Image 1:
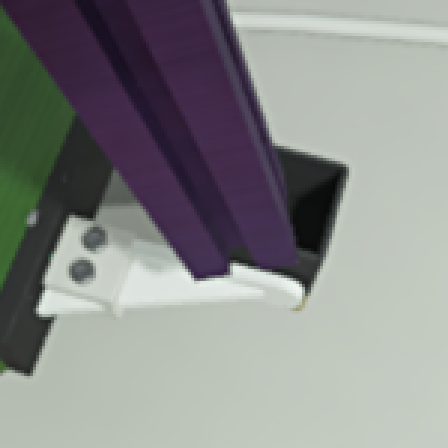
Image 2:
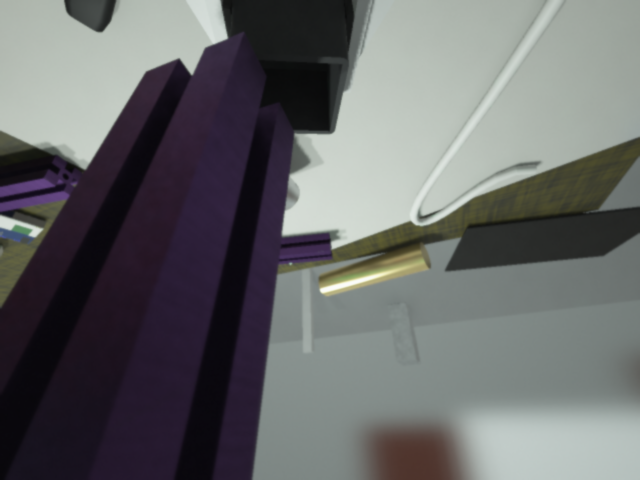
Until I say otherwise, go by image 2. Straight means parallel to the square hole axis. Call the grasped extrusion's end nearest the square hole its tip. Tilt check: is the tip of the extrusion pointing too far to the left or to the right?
right

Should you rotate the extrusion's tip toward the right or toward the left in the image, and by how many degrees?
Toward the left, 7.0°

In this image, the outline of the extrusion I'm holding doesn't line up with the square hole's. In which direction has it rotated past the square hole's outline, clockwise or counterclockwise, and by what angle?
Counterclockwise, 24.1°.

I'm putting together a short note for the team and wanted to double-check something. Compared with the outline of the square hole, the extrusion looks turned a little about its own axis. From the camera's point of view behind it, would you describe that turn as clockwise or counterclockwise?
Counterclockwise

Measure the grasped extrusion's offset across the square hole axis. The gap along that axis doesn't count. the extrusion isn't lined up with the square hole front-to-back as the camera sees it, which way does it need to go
back, away from the camera

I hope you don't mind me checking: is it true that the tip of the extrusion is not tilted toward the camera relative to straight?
Yes

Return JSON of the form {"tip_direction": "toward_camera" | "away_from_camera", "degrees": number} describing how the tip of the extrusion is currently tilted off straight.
{"tip_direction": "away_from_camera", "degrees": 13.2}

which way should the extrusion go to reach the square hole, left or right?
right

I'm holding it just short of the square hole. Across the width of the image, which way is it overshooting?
To the left.

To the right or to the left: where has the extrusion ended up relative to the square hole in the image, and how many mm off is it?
To the left, 13.0 mm
